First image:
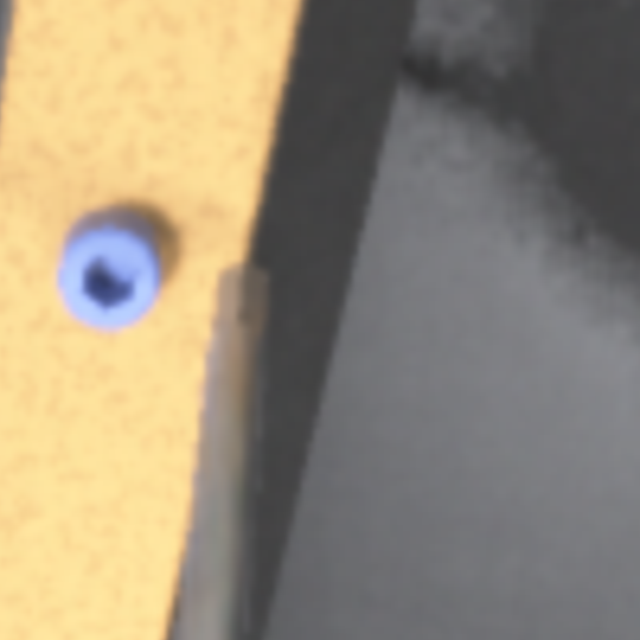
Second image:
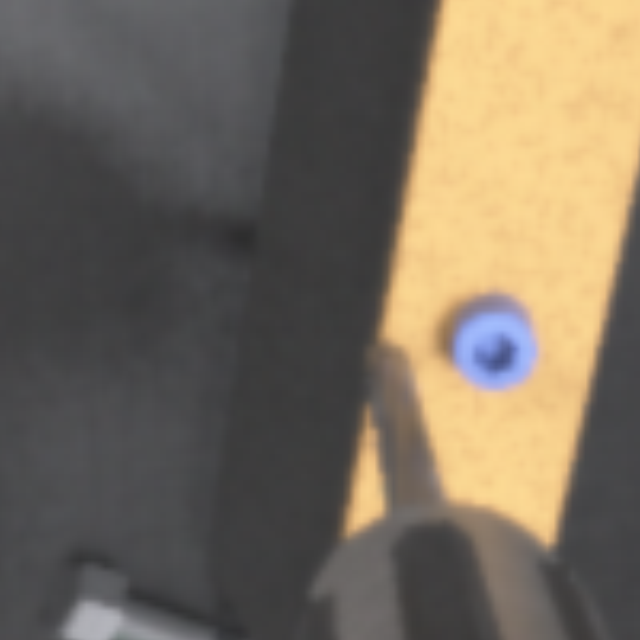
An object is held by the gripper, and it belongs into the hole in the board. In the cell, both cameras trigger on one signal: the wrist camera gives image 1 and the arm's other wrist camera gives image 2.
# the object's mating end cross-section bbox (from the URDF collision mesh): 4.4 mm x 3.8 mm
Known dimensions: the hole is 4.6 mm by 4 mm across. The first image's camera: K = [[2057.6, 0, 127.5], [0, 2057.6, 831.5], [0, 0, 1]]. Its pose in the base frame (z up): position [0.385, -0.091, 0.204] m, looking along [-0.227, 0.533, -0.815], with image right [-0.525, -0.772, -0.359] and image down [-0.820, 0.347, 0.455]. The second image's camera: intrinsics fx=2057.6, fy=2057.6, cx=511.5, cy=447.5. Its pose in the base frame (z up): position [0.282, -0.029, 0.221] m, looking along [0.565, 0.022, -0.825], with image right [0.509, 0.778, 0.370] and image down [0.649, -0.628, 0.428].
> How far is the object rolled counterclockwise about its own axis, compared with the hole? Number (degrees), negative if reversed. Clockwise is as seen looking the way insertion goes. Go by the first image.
10
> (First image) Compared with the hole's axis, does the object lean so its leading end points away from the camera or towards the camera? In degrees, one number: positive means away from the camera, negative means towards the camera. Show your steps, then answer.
Leading end at (242,283)
30 mm back along its center line: (223,505)
If it were straight, that would be at (257,434)
The difference has a component of 73.8 px away from the camera
At about 14.44 px/mm, that's 73.8 / 14.44 = 5.1 mm
Its rear end leans asin(5.1 / 30) = 10° that way, so its leading end points towards the camera
Answer: -10
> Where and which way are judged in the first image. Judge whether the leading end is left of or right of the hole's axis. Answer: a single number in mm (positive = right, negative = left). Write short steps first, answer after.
Leading end at (242,283), hole at (109,281)
Gap along the axis ≈ 1.4 mm
Pushed straight in, it lands at (241,277)
Its miss has a component of 132.7 px right
Scale that way ≈ 13.03 px/mm
Offset = 132.7 / 13.03 = 10.2 mm
Answer: 10.2
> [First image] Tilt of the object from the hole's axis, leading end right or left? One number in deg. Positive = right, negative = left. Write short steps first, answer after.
Leading end at (242,283)
30 mm back along its center line: (223,505)
If it were straight, that would be at (257,434)
The difference has a component of 34.2 px left
At about 15.48 px/mm, that's 34.2 / 15.48 = 2.2 mm
Its rear end leans asin(2.2 / 30) = 4° that way, so its leading end points right
Answer: 4
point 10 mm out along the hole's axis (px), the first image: (106,325)
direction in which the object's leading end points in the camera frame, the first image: [0.08, -0.68, 0.73]
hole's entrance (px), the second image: (495,353)
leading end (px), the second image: (386,360)
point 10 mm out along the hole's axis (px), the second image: (497,392)
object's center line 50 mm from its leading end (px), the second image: (414,496)
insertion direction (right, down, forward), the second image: [-0.03, -0.40, 0.92]
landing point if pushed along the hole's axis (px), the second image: (387,355)
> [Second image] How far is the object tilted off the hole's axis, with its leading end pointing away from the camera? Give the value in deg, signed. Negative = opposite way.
10
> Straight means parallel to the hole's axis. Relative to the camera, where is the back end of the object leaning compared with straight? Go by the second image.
Toward the camera
